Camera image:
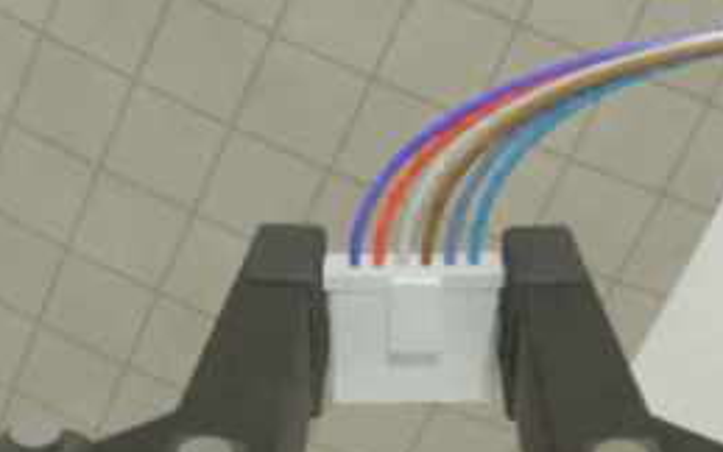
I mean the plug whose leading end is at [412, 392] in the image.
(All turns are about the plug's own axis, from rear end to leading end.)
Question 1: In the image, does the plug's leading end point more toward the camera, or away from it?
Away

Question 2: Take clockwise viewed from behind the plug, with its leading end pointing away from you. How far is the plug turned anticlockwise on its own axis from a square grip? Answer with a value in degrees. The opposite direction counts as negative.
+3
